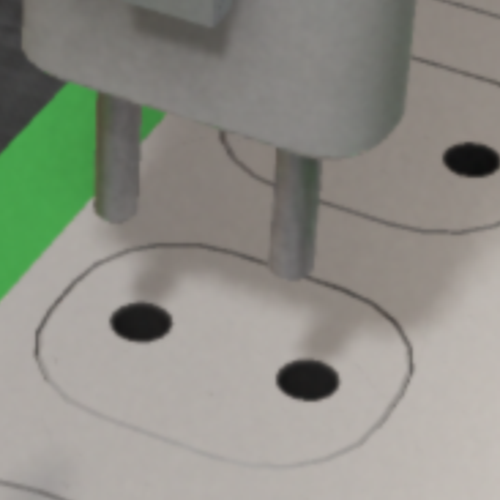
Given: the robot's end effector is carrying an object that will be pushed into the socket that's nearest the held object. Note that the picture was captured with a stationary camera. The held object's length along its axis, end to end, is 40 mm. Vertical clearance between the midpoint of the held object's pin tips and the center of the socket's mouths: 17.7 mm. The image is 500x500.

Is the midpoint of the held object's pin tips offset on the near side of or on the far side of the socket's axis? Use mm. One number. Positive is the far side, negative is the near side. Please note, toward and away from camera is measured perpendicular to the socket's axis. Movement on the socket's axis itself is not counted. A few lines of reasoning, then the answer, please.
Tip at (202, 241), socket at (223, 350)
Gap along the axis ≈ 17.7 mm
Pushed straight in, it lands at (197, 379)
Its miss has a component of 29.4 px to the near side
Scale that way ≈ 6.41 px/mm
Offset = 29.4 / 6.41 = 4.6 mm
Final answer: -4.6

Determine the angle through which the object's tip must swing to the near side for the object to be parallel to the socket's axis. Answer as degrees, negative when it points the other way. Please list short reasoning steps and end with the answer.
If it were straight, the object would be seen about 52° from end-on
It's seen about 54° from end-on
Its tail end leans 54 - 52 = 2° to the far side, so its tip points to the near side
Final answer: -2

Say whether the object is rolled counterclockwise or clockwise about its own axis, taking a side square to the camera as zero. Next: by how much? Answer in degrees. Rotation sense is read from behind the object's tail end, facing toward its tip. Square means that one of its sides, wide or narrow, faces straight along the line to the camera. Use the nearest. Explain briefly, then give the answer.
Across its tip, its midline runs from (96, 206) to (310, 277)
Square to the camera, that would run from (82, 234) to (321, 247)
So it's rolled about 25° clockwise
Final answer: 25 degrees clockwise

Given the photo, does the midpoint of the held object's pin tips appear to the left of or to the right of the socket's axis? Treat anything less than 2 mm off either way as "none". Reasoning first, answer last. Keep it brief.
Tip at (202, 241), socket at (223, 350)
Gap along the axis ≈ 17.7 mm
Pushed straight in, it lands at (197, 379)
Its miss has a component of 25.4 px left
Scale that way ≈ 9.86 px/mm
Offset = 25.4 / 9.86 = 2.6 mm
Final answer: Left

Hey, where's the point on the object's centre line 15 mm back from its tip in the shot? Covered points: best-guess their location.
(209, 111)

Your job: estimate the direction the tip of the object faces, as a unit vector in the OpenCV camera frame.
[-0.03, 0.77, 0.63]

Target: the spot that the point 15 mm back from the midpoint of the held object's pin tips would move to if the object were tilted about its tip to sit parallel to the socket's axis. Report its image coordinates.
(206, 115)

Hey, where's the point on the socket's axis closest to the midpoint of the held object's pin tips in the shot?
(229, 213)
